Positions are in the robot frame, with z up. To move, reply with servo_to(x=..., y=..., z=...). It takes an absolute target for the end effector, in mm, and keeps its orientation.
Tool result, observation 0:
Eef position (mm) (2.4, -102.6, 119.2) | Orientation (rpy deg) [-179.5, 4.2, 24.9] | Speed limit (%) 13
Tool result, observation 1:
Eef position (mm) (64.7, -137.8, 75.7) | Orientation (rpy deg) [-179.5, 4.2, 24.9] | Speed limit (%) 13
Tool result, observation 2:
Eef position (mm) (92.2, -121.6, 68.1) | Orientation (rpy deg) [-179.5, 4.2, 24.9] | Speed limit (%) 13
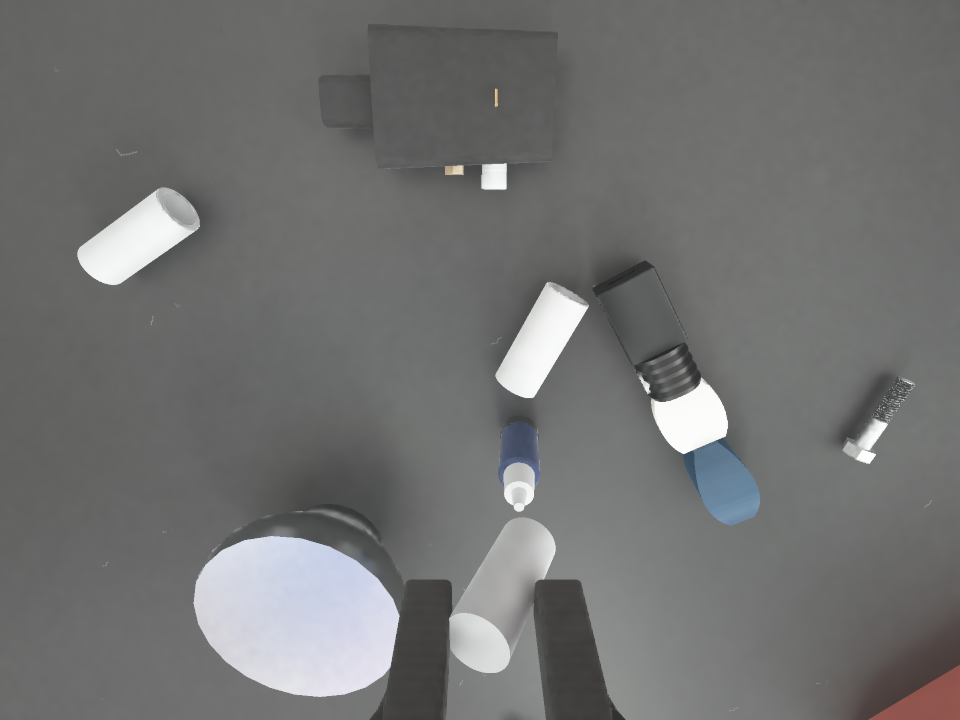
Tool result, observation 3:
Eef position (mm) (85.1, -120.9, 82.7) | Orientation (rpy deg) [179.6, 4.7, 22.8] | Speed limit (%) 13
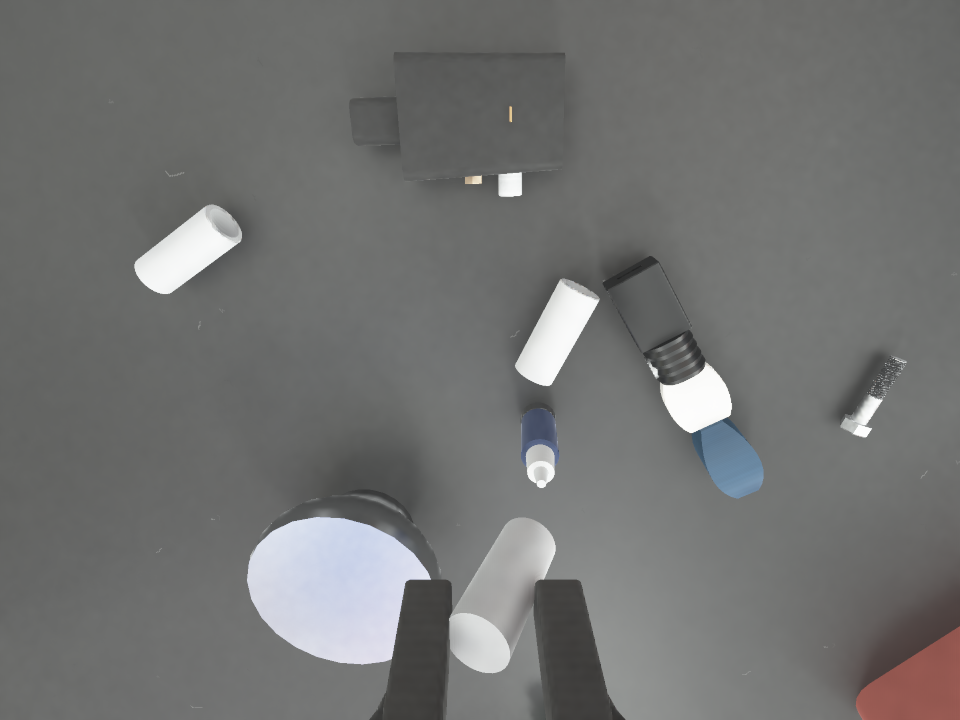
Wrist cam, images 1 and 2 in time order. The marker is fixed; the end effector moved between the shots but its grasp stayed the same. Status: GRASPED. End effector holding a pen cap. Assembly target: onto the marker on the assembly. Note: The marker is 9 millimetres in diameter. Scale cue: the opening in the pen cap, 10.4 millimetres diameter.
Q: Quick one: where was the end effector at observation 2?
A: (92.2, -121.6, 68.1)

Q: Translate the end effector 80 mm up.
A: servo_to(x=85.1, y=-120.9, z=162.7)
